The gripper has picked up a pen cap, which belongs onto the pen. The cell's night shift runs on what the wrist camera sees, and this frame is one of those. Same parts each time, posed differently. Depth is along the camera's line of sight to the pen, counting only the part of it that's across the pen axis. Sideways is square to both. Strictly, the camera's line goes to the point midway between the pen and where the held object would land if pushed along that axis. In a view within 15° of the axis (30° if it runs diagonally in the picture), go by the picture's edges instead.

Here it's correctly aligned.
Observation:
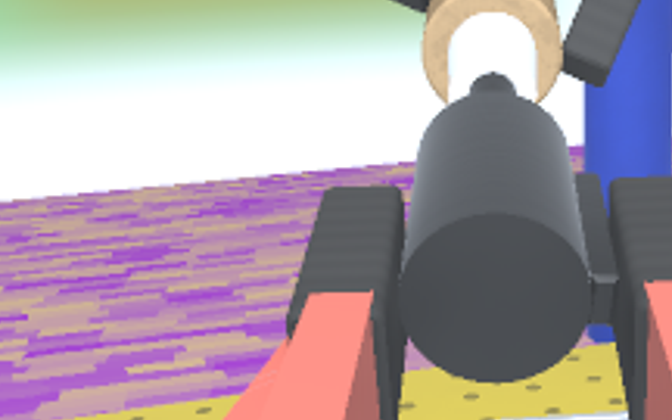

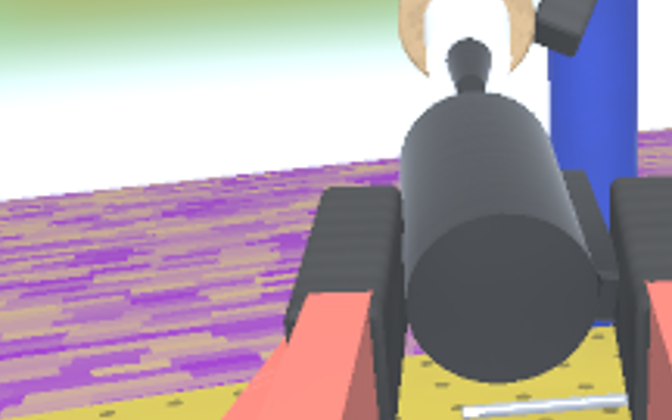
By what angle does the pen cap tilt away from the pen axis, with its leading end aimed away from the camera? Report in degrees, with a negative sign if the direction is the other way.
0
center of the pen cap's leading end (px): (476, 163)
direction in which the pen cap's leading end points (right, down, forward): [-0.09, -0.46, 0.89]

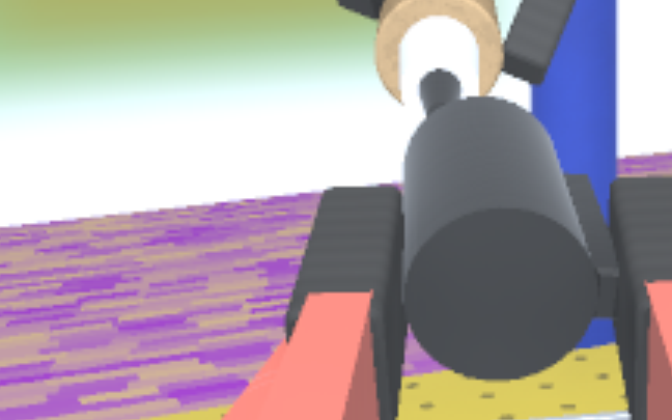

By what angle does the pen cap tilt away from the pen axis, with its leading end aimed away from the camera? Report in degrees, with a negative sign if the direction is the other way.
+1
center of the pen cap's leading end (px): (480, 168)
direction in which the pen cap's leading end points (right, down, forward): [-0.07, -0.43, 0.90]

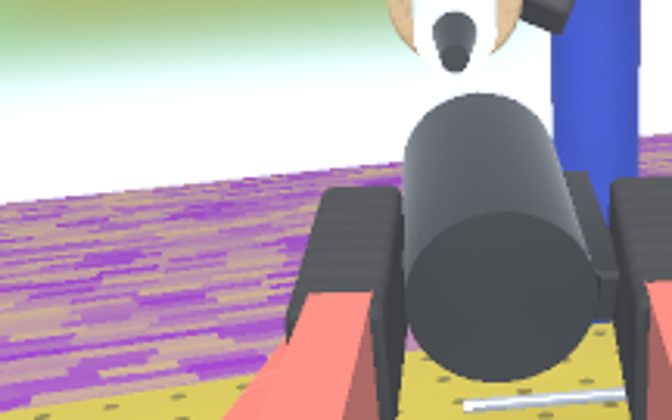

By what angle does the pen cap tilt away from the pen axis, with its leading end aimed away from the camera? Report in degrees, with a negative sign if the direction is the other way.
0
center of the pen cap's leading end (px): (479, 164)
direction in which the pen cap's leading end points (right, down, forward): [-0.07, -0.45, 0.89]

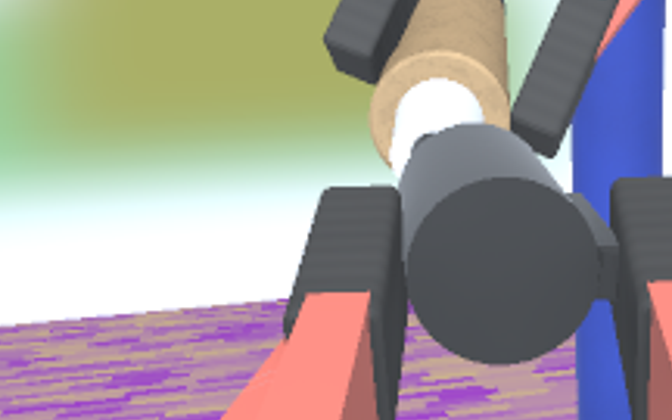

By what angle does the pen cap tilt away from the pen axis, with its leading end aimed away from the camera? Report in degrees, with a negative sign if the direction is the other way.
+7
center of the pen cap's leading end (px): (473, 197)
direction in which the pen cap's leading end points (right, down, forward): [-0.10, -0.26, 0.96]

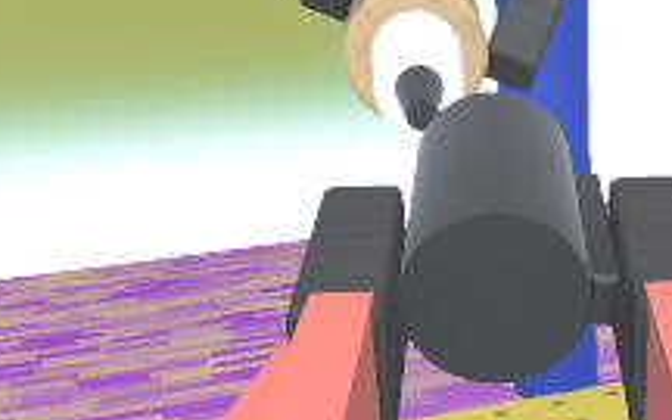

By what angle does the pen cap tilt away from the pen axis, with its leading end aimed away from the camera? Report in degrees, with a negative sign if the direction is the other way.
-3
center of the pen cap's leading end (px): (493, 163)
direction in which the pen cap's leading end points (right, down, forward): [-0.01, -0.45, 0.89]

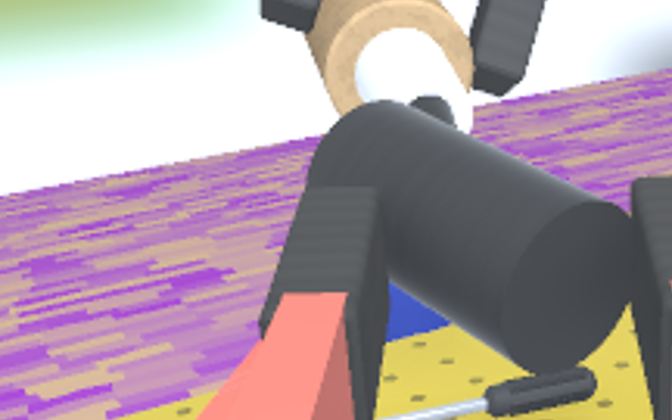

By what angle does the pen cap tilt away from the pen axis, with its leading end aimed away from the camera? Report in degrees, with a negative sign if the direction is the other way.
-11
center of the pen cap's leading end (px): (371, 175)
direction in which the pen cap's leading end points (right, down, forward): [-0.64, -0.37, 0.67]

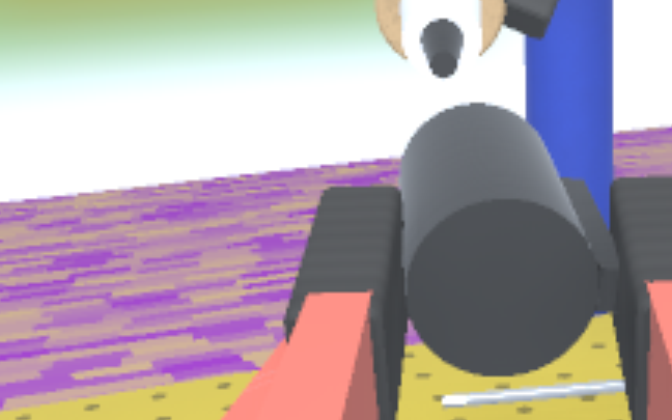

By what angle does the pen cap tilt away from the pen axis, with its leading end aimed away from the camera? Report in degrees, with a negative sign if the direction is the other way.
+4
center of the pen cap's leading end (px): (475, 176)
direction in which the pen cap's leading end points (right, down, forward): [-0.09, -0.38, 0.92]
